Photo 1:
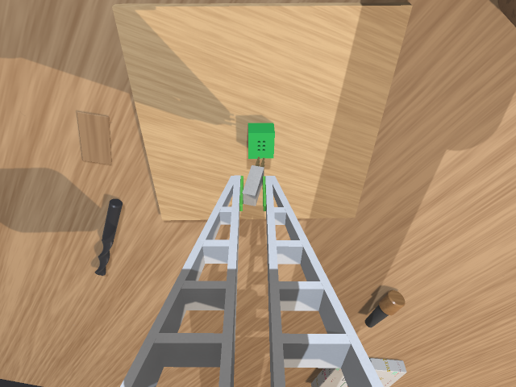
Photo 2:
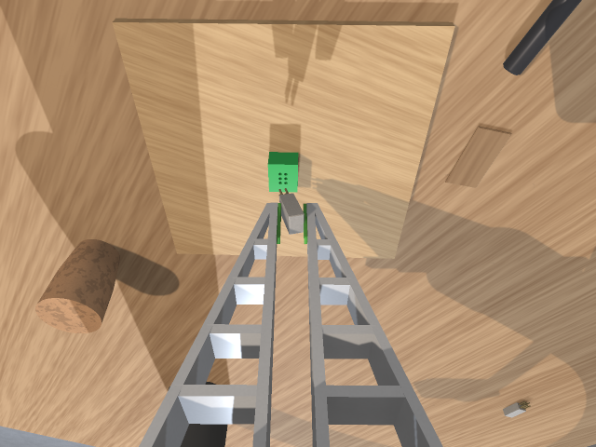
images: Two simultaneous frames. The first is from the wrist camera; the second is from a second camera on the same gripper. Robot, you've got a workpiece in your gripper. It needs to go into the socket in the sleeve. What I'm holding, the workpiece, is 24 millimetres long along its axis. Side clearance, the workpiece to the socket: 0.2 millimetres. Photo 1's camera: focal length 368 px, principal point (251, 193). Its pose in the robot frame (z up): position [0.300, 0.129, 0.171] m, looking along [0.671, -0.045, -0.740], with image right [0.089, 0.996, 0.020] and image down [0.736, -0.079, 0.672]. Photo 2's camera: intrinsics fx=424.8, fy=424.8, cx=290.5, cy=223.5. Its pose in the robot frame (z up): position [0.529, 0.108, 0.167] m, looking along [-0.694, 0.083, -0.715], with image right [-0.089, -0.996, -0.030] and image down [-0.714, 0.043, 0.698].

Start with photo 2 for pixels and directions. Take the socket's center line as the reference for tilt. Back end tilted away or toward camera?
toward
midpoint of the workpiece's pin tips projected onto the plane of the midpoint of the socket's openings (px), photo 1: (260, 147)
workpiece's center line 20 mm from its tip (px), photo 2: (294, 218)
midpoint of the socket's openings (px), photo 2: (283, 178)
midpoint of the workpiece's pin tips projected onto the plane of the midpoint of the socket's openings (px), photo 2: (284, 177)
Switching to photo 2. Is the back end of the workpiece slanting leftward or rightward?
It slants rightward.
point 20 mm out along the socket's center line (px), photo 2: (281, 208)
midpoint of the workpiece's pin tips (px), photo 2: (282, 194)
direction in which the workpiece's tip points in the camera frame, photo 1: [0.25, -0.77, 0.58]
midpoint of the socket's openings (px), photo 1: (261, 146)
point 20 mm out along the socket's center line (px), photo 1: (262, 170)
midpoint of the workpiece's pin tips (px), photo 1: (261, 161)
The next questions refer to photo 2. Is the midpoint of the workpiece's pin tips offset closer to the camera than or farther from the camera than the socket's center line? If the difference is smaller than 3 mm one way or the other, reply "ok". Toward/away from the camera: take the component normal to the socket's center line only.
ok
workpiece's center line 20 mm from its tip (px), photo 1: (251, 192)
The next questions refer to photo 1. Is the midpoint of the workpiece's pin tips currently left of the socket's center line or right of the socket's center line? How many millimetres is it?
left, 0.5 mm
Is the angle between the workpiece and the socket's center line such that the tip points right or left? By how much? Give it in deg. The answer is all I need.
right, 16°
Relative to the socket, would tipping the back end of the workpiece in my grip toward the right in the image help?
Yes
